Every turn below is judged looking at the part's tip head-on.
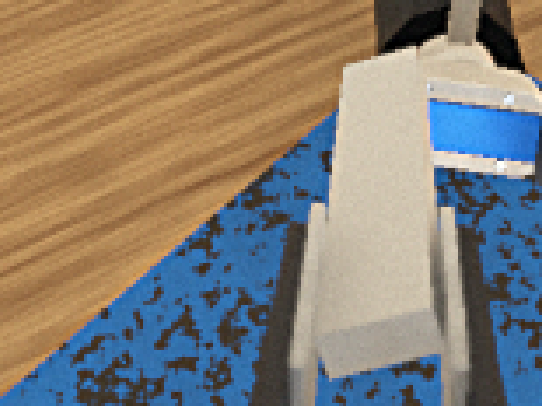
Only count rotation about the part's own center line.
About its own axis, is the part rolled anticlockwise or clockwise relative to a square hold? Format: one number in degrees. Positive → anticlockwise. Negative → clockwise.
-18
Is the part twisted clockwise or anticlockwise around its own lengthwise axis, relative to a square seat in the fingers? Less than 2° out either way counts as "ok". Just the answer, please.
Clockwise
